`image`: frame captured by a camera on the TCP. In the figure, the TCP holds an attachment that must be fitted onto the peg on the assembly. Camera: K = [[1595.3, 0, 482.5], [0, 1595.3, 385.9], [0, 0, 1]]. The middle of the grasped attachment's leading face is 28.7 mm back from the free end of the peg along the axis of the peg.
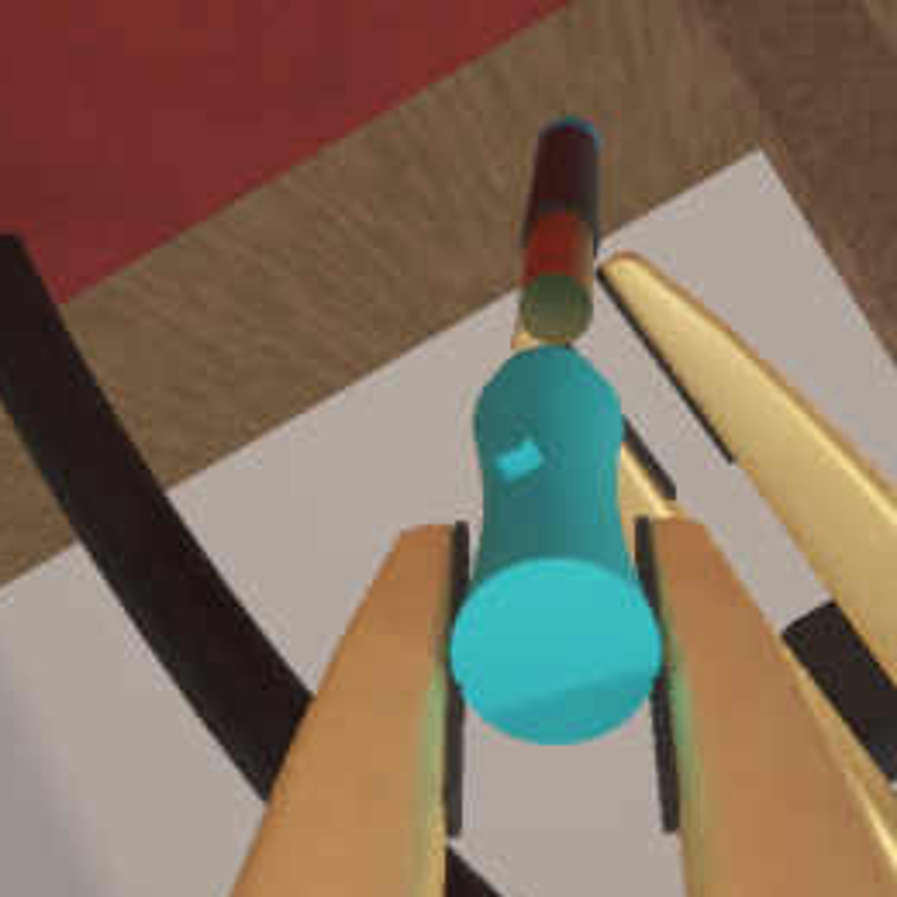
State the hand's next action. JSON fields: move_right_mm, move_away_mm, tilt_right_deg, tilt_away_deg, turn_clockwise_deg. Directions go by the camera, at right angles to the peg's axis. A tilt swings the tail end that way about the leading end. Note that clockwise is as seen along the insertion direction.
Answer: {"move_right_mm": 0.0, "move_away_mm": -3.9, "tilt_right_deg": -2, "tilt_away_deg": 2, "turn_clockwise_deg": 0}
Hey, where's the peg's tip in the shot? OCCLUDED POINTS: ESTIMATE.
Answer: (555, 309)
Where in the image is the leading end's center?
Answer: (547, 401)
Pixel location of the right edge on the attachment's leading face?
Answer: (606, 405)
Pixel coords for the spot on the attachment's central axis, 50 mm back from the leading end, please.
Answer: (552, 559)
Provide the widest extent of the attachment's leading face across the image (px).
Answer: 119 px
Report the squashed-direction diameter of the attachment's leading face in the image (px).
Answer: 112 px
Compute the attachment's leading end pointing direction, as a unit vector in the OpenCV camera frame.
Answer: [0.03, -0.32, 0.95]
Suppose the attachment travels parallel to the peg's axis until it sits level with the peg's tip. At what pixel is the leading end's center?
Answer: (552, 333)
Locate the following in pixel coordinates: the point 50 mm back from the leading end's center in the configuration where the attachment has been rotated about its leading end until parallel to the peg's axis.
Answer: (533, 571)
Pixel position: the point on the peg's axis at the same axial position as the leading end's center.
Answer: (549, 374)
